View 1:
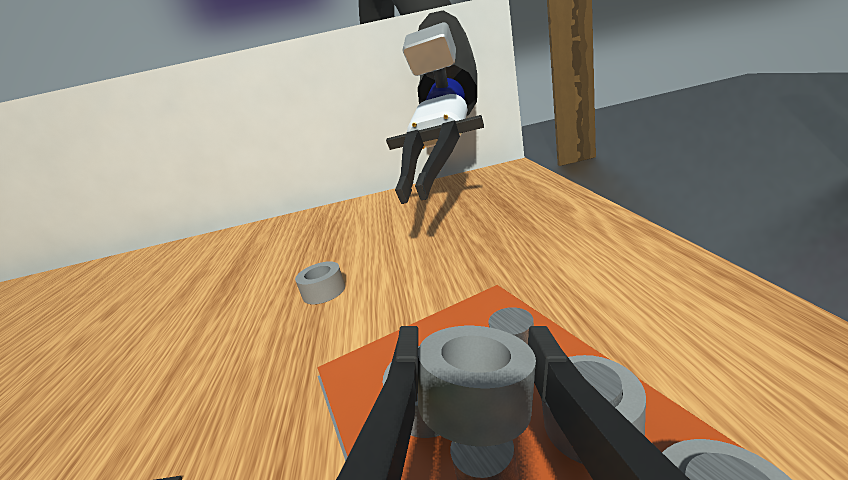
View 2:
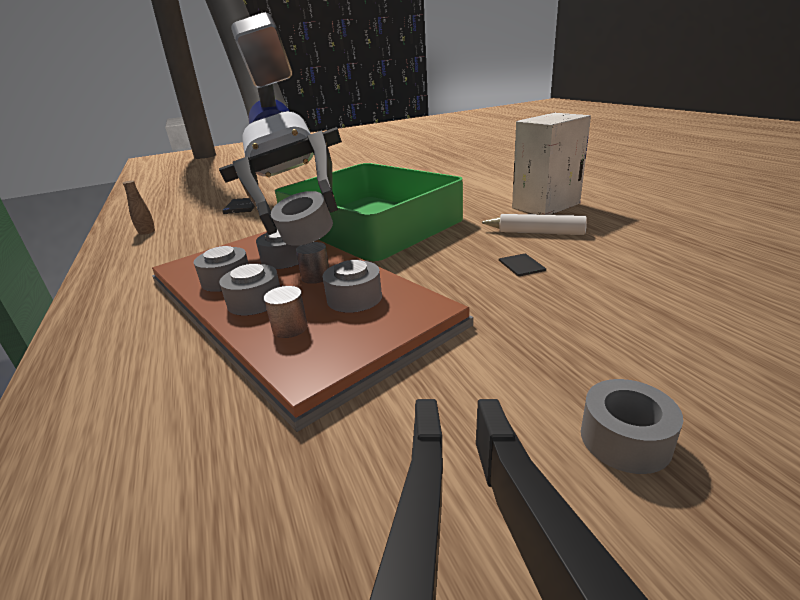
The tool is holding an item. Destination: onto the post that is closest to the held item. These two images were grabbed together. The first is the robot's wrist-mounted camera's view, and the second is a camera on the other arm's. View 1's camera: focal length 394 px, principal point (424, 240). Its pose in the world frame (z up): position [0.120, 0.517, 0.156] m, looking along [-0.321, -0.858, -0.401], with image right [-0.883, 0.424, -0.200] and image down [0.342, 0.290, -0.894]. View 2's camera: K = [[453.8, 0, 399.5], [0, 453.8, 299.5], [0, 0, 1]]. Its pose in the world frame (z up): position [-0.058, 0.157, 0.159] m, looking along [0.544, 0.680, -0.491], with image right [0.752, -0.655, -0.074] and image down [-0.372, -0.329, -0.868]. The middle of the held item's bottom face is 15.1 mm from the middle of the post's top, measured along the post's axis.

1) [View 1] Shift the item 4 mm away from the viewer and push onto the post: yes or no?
No. That move goes the wrong way. Tilt the item's upper end 12° to the left and 9° toward the viewer, pivoting on its lower end. Move the item 4 mm toward the viewer. Then slide it straight on.
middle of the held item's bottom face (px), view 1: (473, 404)
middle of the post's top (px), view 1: (481, 447)
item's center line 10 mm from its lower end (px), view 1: (474, 378)
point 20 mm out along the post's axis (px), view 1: (472, 403)
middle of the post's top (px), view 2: (310, 247)
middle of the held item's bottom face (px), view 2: (307, 229)
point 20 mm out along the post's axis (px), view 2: (305, 221)
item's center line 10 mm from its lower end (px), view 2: (302, 217)
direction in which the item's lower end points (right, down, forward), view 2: [0.22, 0.73, 0.65]
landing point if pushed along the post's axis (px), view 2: (311, 250)
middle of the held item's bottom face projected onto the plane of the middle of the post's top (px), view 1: (480, 436)
